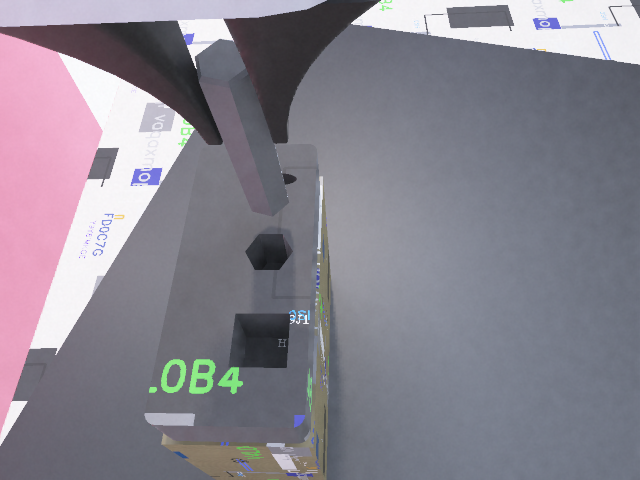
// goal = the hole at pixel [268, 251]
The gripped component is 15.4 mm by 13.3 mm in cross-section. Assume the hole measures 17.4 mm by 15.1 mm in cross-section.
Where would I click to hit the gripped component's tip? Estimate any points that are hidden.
[269, 198]

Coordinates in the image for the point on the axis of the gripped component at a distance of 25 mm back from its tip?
[256, 160]

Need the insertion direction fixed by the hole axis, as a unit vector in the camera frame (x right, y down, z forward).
[0.06, 0.54, 0.84]

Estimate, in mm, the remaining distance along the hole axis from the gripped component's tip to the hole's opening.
12.2 mm

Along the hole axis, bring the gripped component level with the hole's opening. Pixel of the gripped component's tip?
[273, 218]

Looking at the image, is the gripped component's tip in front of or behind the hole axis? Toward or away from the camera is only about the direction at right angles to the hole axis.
behind

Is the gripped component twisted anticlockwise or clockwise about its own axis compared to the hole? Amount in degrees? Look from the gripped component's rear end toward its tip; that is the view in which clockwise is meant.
16 degrees clockwise

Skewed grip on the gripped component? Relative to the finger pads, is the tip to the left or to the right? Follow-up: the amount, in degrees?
0 degrees

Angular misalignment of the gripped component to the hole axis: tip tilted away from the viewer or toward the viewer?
away

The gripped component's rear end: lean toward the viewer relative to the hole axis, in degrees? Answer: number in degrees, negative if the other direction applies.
9

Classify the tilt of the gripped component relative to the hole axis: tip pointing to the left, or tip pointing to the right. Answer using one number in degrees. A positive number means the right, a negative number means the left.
3
